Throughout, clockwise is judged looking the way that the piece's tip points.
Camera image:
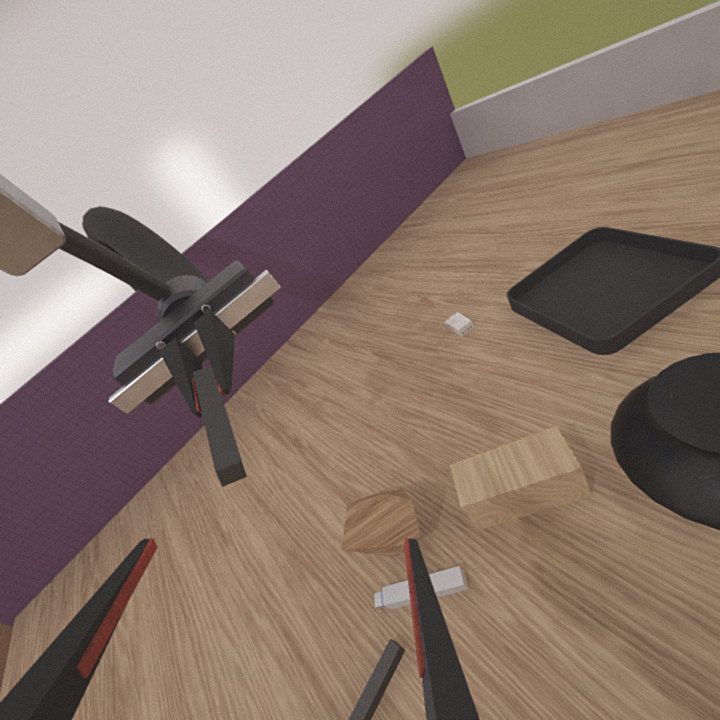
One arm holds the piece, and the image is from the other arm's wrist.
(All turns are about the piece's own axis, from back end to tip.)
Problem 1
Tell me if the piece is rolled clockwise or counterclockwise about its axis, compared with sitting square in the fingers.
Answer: Counterclockwise
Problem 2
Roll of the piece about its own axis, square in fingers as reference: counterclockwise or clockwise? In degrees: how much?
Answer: Counterclockwise, 26°
